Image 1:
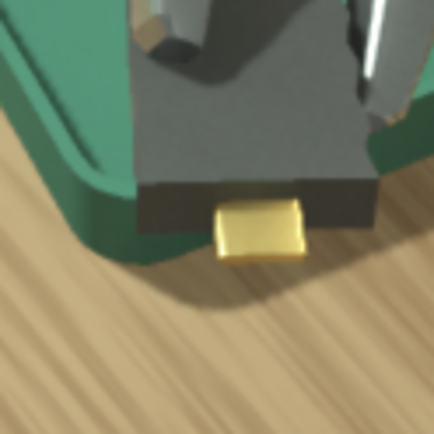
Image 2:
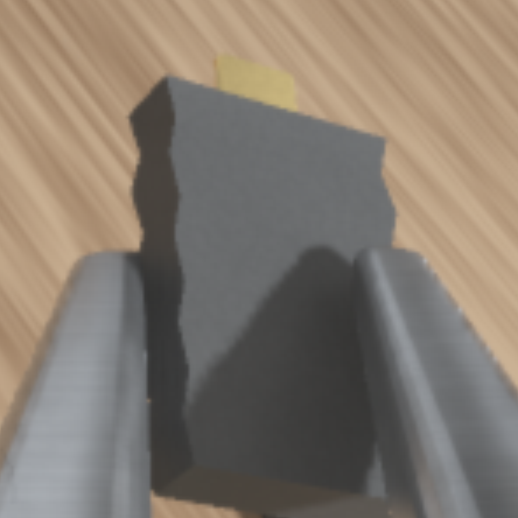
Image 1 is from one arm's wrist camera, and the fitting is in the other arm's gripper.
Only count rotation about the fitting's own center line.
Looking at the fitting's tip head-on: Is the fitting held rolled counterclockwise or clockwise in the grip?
Counterclockwise
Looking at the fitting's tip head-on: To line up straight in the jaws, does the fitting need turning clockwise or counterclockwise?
Clockwise
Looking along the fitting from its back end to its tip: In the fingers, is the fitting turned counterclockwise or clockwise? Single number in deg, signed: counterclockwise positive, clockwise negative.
-28
